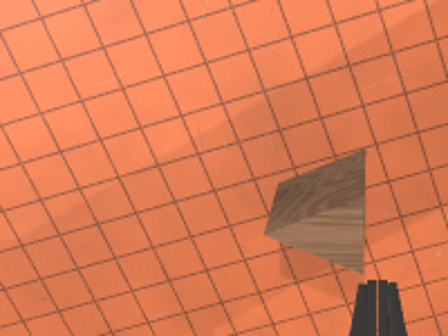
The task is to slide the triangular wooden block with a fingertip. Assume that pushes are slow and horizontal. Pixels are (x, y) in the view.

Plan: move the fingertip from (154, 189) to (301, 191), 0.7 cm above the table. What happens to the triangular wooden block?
It slides along with almost no turn.
